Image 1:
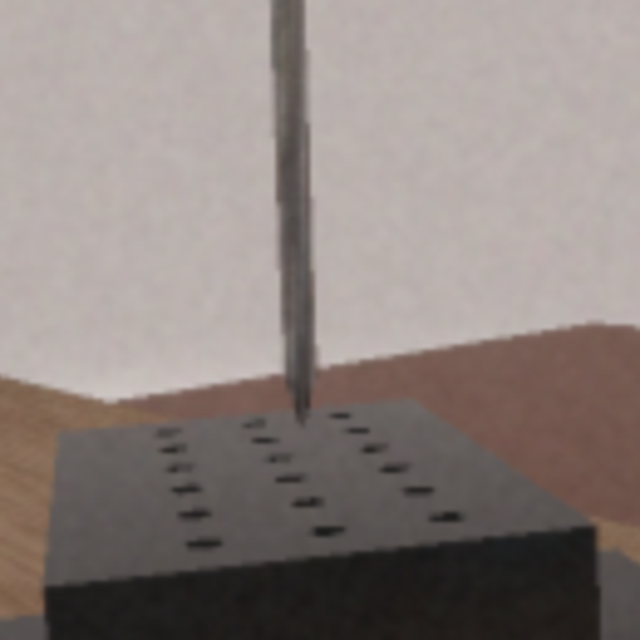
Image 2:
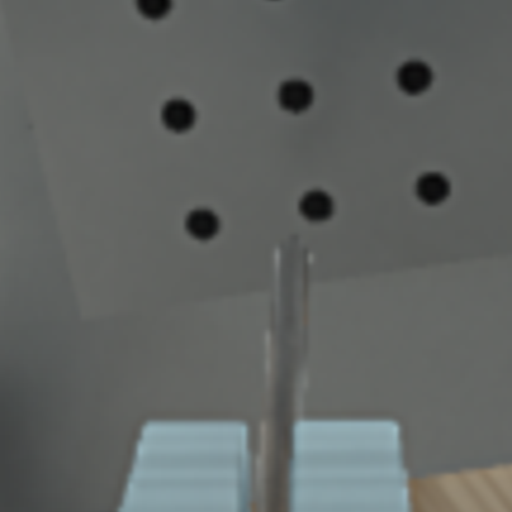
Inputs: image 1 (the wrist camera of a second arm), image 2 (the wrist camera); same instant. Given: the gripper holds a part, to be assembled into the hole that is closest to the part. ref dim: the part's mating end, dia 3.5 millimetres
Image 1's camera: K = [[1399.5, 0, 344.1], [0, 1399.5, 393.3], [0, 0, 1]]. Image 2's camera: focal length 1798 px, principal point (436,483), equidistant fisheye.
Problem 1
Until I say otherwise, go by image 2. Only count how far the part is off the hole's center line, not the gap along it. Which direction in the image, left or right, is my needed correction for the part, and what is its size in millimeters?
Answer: Right, 2.0 mm
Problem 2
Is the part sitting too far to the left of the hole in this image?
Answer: Yes
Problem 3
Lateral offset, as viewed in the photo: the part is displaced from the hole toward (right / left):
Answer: Left
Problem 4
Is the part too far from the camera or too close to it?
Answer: Too close to the camera, by 0.9 mm.
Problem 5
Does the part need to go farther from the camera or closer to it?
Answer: Farther from the camera, by 0.9 mm.
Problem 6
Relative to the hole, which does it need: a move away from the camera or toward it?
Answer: away
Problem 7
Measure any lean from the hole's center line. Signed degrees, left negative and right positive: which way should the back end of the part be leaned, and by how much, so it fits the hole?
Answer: -2°
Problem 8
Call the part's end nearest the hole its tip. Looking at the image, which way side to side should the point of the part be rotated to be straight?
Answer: Right
